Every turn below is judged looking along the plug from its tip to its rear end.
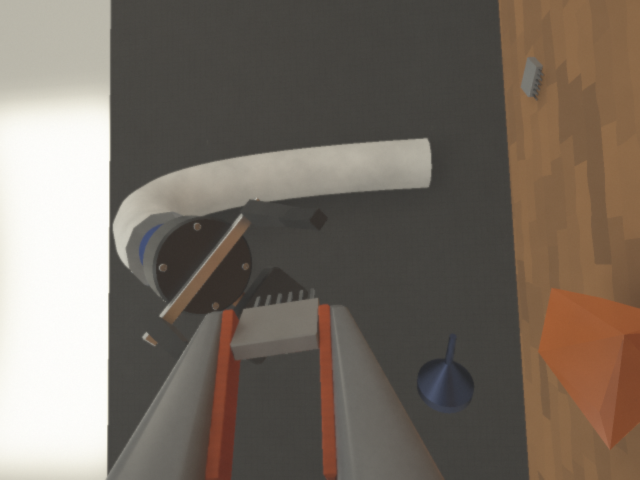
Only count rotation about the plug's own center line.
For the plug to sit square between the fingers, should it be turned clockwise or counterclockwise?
Counterclockwise
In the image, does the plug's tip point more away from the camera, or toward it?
Away
